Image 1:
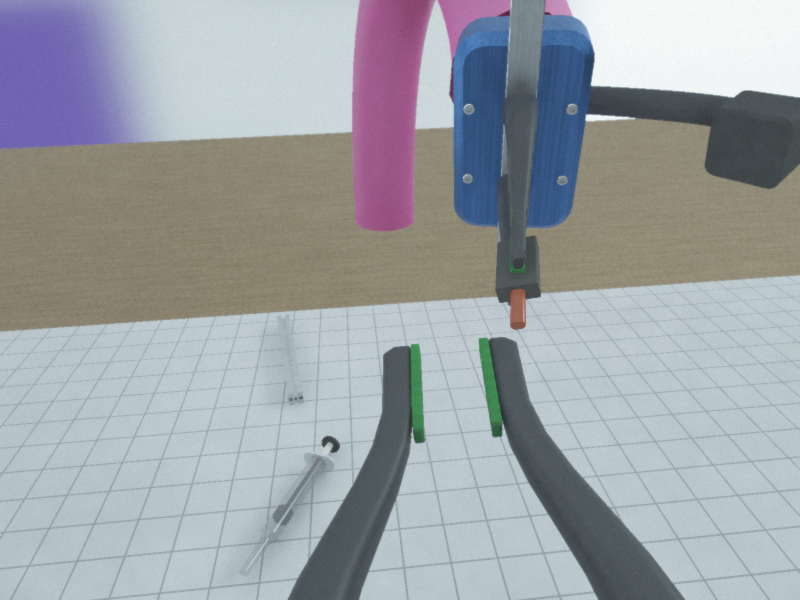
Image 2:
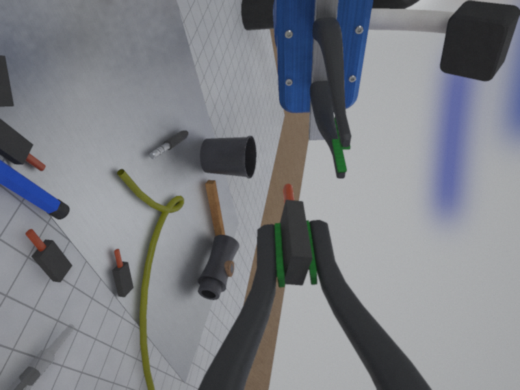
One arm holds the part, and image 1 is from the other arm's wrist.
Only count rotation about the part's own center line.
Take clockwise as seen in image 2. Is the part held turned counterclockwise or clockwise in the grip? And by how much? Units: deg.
clockwise, 15°

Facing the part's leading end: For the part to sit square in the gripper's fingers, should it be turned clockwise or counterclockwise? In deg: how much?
clockwise, 15°

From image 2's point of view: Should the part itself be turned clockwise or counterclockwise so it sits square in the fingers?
counterclockwise
